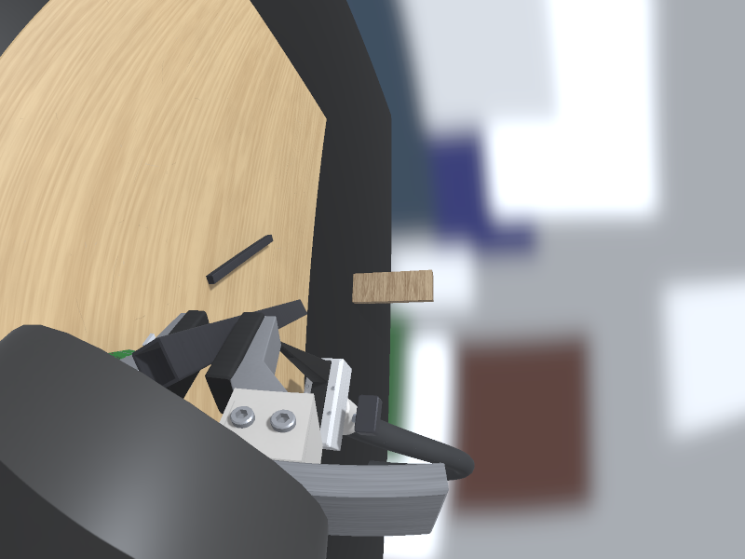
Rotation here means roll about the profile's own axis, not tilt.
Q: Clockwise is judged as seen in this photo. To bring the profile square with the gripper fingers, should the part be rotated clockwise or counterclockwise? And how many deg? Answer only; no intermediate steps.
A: Clockwise, 27°
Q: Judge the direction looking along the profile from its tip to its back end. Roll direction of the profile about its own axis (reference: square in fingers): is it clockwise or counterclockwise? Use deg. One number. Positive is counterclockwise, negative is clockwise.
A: -27
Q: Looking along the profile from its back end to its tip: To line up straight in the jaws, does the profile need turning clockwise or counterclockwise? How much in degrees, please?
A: Clockwise, 27°
